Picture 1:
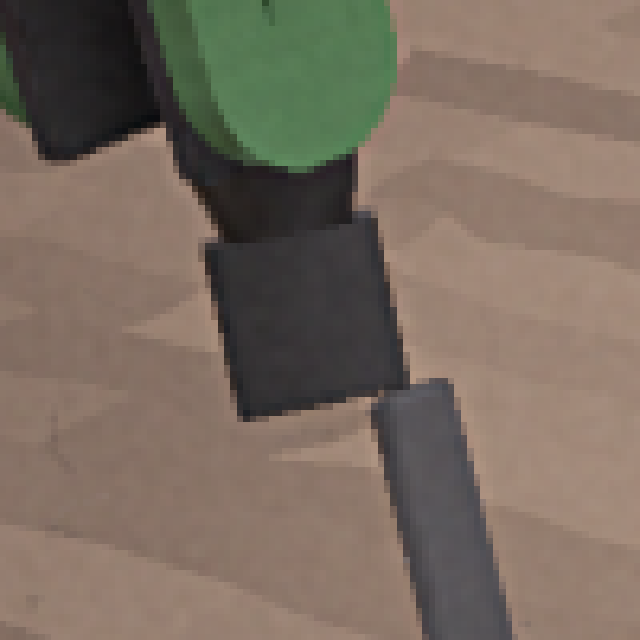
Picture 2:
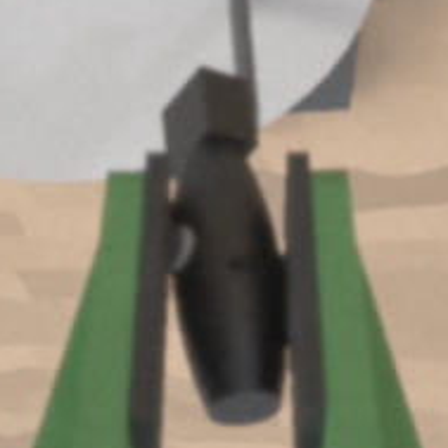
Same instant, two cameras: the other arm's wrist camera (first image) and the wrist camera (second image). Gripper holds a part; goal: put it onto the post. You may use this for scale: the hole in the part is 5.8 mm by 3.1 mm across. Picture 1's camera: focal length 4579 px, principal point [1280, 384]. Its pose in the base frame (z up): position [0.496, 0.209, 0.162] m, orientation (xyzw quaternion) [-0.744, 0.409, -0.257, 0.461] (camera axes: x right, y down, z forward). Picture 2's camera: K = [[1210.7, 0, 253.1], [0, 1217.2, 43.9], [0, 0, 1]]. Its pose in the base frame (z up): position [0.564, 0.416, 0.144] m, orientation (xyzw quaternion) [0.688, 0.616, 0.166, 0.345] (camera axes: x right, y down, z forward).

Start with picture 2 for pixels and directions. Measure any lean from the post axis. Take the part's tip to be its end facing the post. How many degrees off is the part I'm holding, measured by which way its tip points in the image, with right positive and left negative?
-3°

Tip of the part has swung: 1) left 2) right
1

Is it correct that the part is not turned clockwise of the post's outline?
No

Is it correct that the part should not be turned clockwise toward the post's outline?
Yes

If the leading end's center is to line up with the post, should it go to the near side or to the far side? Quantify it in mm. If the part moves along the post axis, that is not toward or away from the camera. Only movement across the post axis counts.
Far side, 8.8 mm

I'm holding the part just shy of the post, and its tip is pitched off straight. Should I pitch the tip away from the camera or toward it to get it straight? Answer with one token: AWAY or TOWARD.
AWAY

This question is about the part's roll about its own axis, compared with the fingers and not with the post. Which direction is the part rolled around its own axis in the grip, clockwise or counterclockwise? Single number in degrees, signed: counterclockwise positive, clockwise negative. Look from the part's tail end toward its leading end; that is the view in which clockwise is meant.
-32

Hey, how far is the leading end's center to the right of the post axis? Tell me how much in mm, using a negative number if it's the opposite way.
-5.1

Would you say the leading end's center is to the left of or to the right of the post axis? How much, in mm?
Left, 5.1 mm
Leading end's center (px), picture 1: [325, 398]
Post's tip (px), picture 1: [409, 390]
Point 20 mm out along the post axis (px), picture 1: [326, 52]
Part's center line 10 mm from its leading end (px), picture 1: [286, 220]
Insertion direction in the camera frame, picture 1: [0.18, 0.95, 0.26]
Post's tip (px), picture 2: [249, 125]
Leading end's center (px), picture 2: [204, 94]
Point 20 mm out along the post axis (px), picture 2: [260, 260]
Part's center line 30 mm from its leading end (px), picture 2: [234, 328]
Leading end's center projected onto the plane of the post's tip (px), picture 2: [203, 77]
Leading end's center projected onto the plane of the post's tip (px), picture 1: [337, 445]

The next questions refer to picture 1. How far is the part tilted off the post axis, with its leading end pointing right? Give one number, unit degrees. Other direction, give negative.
-2

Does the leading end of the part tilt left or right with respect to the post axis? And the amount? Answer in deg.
Left, 2°
